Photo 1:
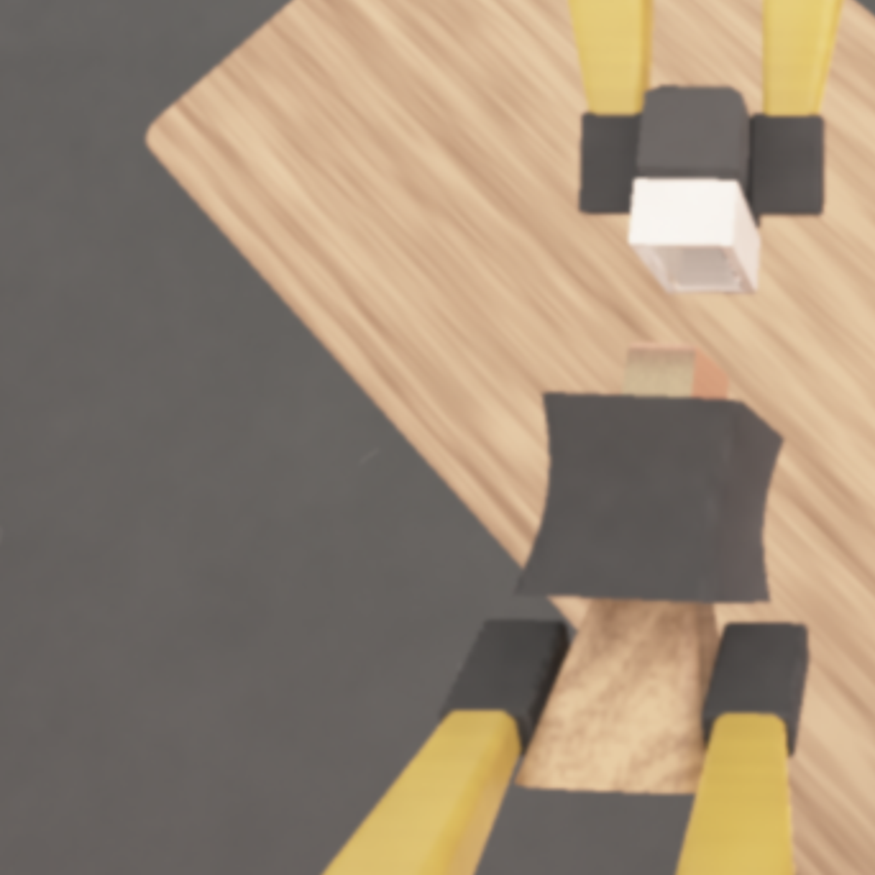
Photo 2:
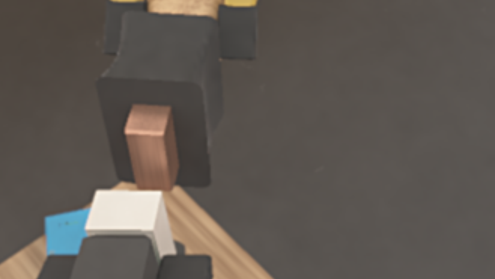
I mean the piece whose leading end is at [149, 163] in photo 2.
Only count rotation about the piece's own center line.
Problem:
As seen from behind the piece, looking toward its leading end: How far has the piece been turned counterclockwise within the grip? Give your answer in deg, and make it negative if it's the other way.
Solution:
0.0
